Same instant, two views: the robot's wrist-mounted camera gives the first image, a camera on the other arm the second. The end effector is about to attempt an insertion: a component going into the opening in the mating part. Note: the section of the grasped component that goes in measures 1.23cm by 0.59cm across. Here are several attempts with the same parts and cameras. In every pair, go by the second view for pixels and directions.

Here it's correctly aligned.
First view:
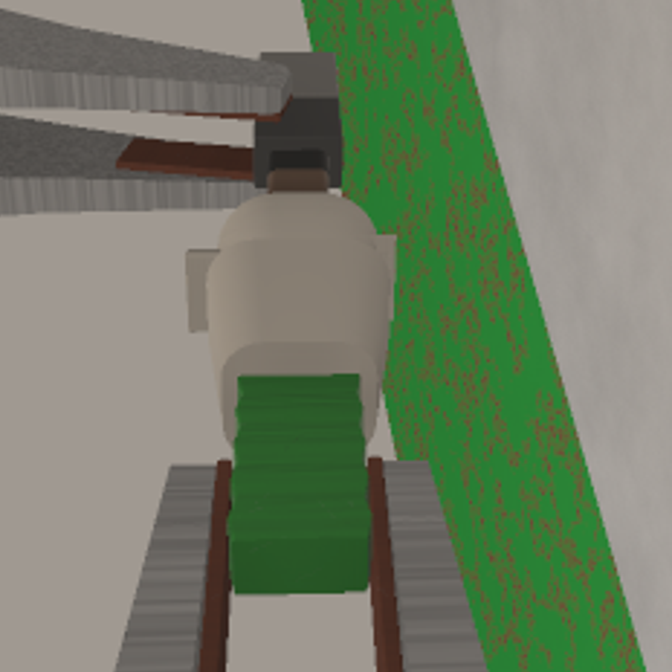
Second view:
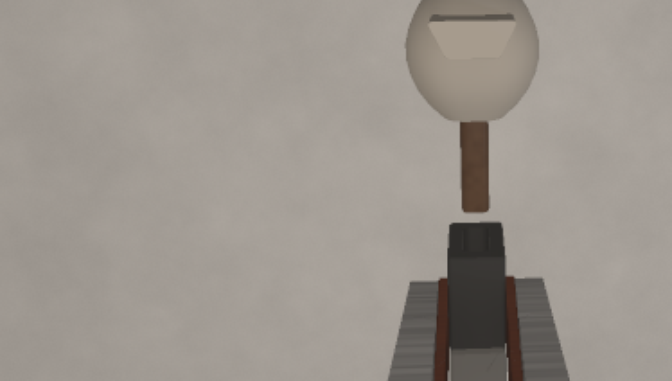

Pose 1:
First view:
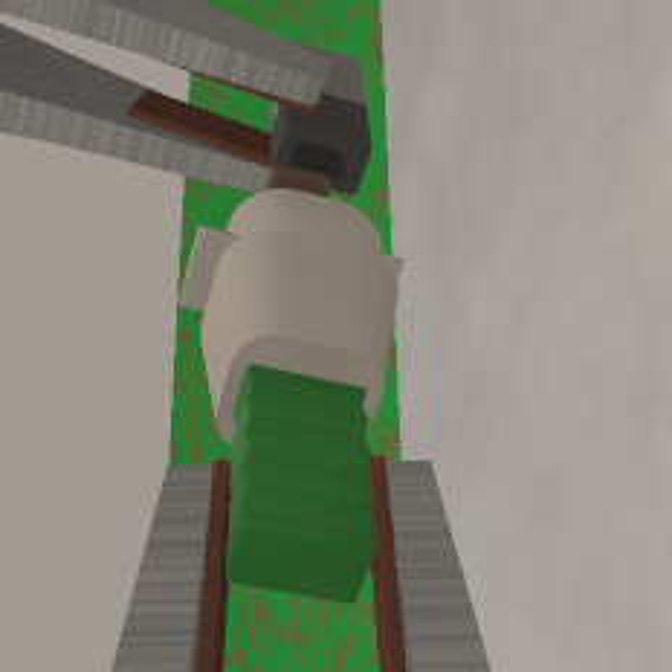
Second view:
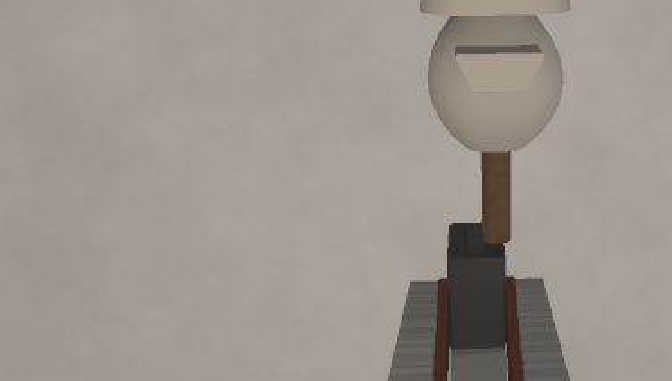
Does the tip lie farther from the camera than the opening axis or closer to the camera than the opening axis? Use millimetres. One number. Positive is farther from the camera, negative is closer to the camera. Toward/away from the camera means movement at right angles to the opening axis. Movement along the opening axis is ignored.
-3.6
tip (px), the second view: (496, 231)
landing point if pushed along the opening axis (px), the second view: (496, 245)
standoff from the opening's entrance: 3.4 mm

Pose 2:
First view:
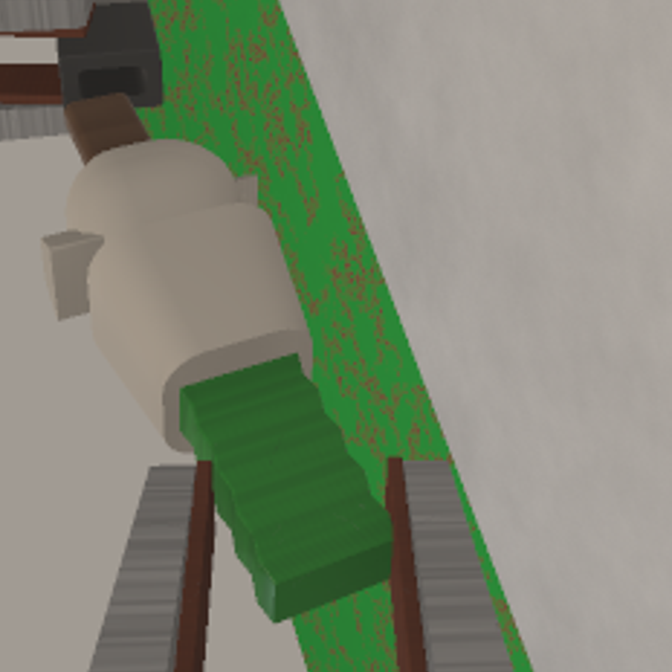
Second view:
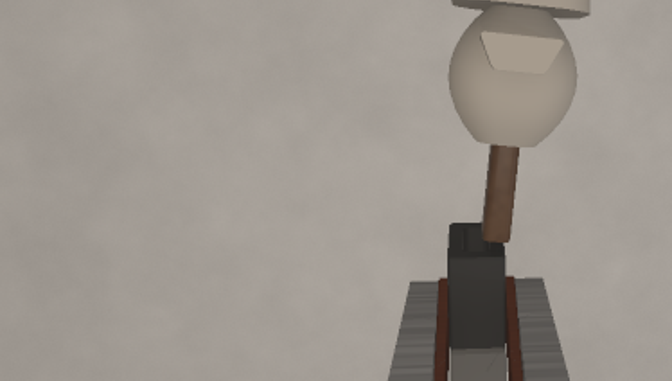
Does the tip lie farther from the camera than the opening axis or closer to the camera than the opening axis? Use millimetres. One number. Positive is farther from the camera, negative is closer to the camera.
-3.4
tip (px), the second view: (495, 235)
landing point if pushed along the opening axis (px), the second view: (495, 245)
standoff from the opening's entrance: 2.3 mm

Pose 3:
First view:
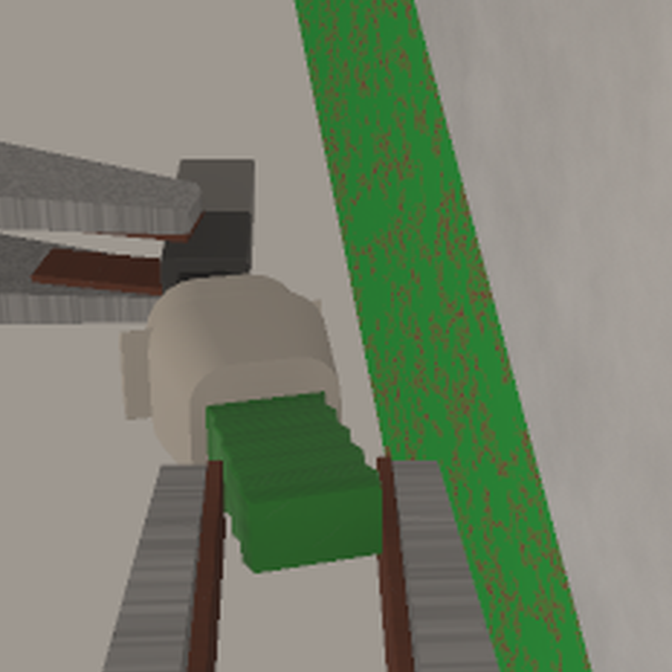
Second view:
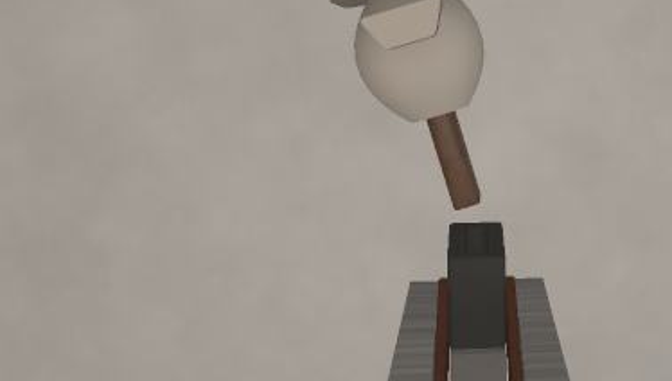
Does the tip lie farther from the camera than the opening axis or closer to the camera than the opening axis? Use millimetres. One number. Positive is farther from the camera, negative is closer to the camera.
0.0
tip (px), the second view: (468, 202)
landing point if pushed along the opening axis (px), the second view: (468, 239)
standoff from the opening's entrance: 8.8 mm

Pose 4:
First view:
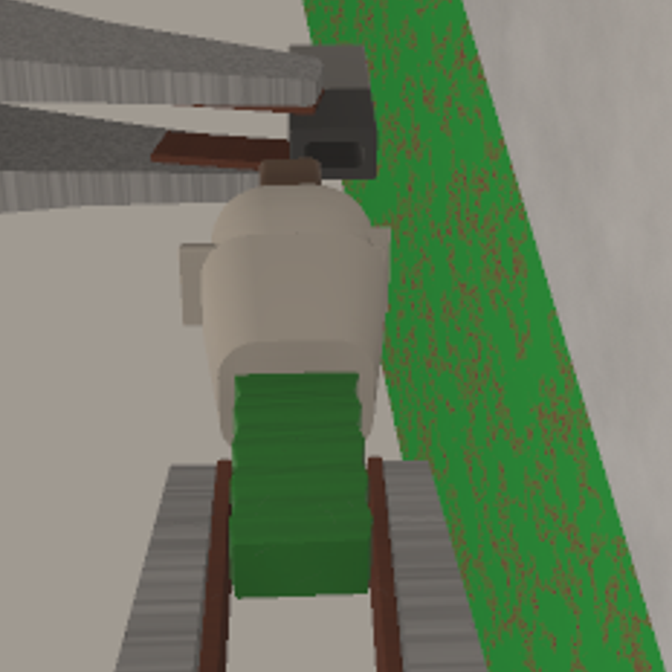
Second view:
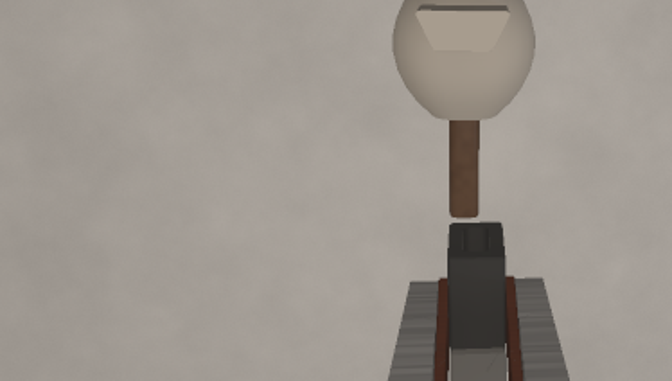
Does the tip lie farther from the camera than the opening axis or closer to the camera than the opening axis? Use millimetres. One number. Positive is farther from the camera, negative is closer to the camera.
-9.2
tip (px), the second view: (464, 206)
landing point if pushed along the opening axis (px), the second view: (465, 258)
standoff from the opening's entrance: 11.6 mm

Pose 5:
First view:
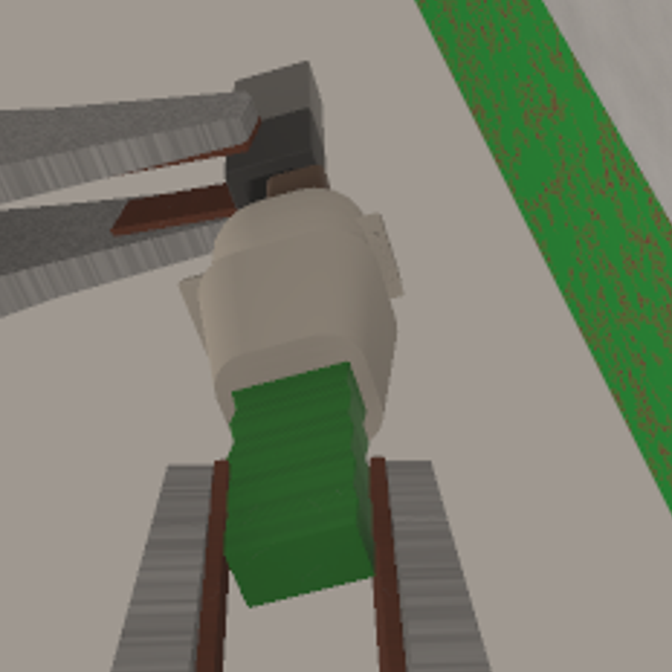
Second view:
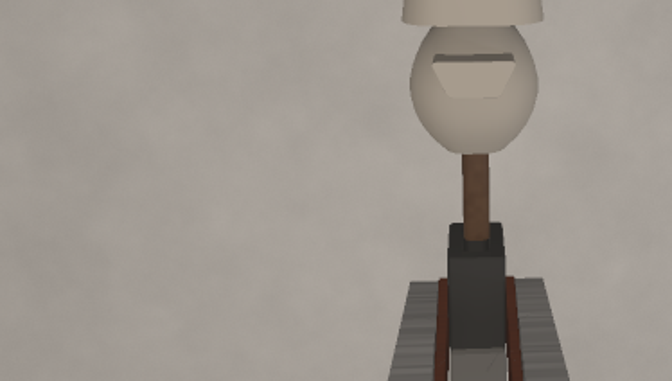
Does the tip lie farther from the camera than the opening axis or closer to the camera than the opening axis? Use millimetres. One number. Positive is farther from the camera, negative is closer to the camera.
4.8
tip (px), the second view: (476, 229)
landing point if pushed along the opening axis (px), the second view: (476, 230)
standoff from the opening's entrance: 0.1 mm
